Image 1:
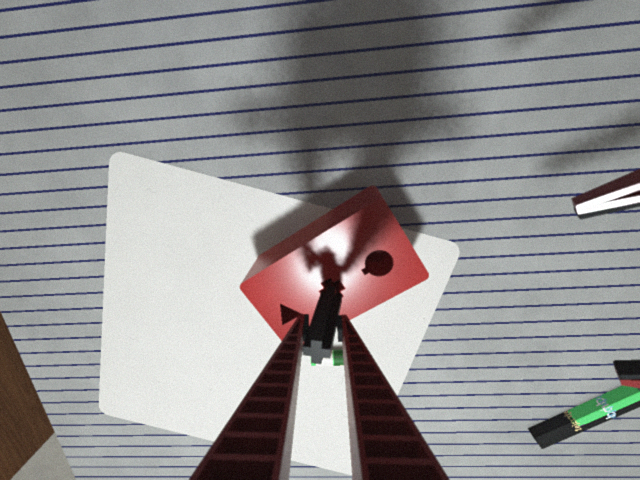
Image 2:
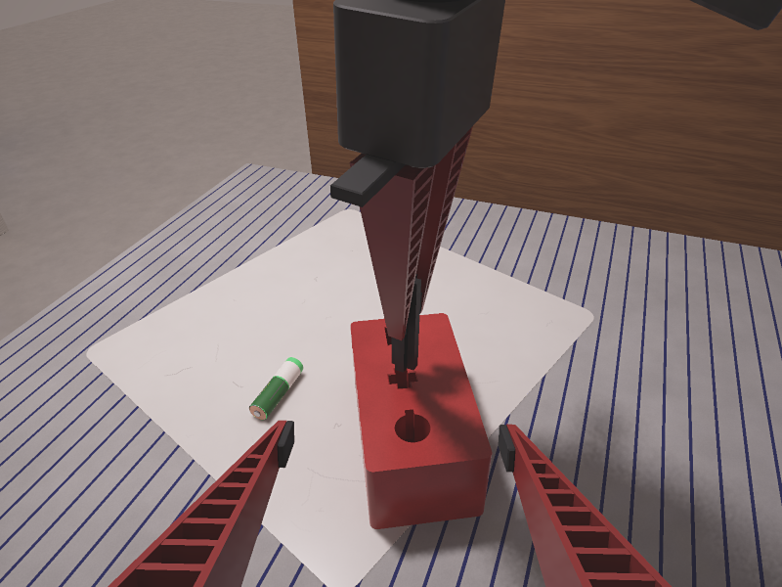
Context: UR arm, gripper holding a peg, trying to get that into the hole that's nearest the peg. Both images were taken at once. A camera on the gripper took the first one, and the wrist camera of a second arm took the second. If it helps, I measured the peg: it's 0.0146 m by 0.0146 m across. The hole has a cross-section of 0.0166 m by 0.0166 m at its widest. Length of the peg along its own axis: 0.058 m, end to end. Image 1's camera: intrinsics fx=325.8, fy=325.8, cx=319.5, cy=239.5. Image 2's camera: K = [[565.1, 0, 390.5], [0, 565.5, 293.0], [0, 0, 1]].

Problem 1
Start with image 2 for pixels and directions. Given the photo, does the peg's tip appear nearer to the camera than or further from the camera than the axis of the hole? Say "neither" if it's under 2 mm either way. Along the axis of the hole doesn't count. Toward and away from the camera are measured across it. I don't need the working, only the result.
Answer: neither
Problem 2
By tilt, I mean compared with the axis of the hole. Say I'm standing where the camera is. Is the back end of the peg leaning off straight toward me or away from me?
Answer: Away
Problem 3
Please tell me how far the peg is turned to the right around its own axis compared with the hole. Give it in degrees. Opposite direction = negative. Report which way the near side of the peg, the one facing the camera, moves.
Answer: -34
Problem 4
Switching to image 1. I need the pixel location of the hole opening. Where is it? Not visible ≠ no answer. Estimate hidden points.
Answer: (332, 289)
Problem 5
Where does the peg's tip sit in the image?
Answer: (331, 296)
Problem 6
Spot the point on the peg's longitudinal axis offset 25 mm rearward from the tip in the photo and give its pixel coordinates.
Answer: (325, 316)
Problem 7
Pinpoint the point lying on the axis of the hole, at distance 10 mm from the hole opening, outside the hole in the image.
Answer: (331, 296)
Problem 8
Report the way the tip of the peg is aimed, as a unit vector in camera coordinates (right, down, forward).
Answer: [0.17, -0.34, 0.92]
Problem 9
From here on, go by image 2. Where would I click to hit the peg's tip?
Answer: (404, 364)
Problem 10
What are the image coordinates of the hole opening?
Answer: (402, 377)
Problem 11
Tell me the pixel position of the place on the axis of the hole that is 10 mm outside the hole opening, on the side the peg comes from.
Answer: (402, 365)
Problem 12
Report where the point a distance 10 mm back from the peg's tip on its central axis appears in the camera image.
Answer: (404, 350)
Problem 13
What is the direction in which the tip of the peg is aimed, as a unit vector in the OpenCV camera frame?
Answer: [-0.01, 0.86, 0.51]
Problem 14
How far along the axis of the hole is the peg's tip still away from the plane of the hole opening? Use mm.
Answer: 11.6 mm
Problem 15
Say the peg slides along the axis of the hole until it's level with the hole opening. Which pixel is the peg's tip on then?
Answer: (404, 378)
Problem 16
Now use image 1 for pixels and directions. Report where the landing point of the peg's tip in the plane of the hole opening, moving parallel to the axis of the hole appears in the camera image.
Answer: (331, 288)
